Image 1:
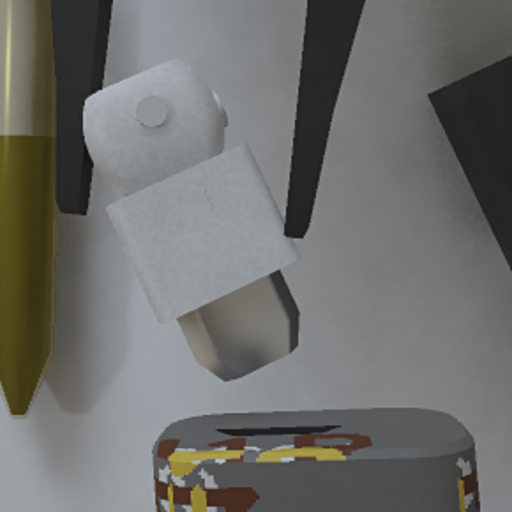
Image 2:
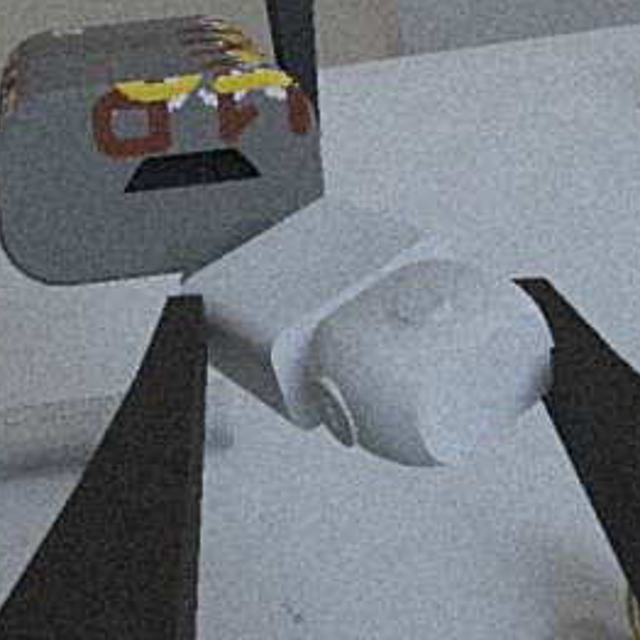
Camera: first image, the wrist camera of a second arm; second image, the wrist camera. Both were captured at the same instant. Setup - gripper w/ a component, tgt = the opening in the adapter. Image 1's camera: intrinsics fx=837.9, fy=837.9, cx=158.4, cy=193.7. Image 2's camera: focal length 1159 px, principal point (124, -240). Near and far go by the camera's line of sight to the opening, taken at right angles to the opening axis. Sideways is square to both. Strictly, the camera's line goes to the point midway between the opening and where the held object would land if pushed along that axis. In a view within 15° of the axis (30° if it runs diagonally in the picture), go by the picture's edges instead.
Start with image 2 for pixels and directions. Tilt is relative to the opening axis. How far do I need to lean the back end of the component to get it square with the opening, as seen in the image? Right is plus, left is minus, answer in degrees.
-20°

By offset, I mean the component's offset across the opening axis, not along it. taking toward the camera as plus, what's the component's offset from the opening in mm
-7.2 mm

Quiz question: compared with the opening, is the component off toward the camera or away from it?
Away from it

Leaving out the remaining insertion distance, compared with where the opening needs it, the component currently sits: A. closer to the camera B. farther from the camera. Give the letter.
B

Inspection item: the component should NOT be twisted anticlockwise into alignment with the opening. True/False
True
